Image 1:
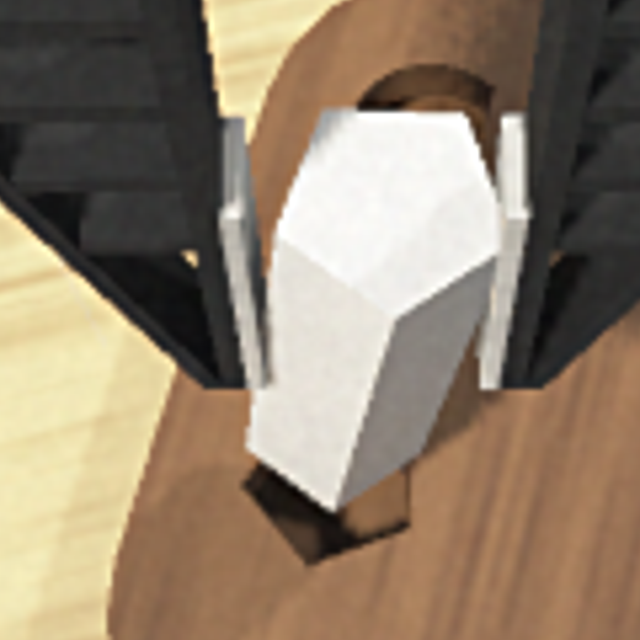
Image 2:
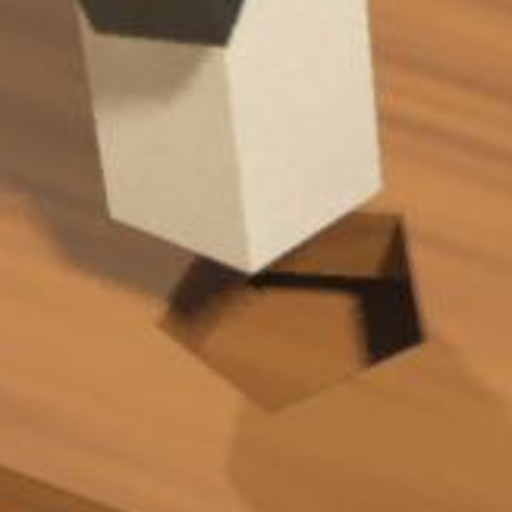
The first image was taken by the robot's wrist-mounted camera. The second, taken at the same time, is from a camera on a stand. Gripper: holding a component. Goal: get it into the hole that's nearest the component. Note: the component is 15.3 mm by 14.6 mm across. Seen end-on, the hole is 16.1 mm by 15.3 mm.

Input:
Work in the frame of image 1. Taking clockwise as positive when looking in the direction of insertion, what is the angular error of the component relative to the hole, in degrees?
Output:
-15°
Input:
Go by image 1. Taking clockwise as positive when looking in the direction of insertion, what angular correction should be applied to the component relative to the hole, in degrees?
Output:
15°
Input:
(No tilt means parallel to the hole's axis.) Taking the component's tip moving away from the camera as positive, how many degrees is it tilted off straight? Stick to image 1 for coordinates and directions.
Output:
2°
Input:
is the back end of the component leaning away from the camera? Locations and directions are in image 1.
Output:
no
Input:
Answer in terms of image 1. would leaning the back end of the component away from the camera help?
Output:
yes
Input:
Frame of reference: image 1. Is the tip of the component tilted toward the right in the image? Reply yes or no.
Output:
no
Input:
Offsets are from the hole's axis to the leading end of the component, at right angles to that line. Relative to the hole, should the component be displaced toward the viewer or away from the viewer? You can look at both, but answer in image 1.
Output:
Toward the viewer
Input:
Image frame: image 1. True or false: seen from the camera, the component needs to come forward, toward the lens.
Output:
True
